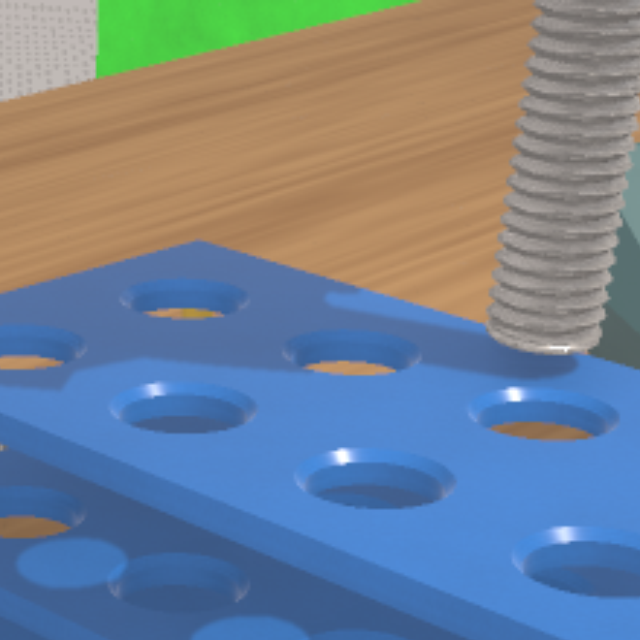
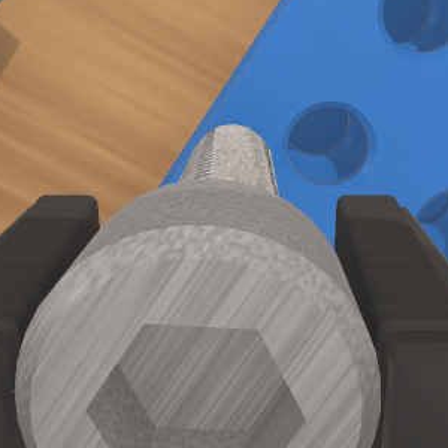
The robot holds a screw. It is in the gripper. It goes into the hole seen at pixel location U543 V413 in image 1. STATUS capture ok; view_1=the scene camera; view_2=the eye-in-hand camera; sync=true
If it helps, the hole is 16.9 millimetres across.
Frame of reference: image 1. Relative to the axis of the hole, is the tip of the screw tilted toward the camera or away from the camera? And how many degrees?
1° away

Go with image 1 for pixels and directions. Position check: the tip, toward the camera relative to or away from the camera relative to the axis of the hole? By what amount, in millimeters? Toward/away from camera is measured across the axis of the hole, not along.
19.7 mm away

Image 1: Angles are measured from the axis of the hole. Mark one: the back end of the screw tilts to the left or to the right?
right

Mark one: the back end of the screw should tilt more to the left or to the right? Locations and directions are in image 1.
left
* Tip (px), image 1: (541, 336)
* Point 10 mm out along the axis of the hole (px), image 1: (551, 339)
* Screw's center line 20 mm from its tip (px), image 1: (565, 192)
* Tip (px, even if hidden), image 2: (232, 162)
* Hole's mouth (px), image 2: (329, 148)
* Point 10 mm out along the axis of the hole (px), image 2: (335, 161)
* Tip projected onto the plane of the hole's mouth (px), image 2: (232, 157)
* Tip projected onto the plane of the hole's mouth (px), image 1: (538, 363)
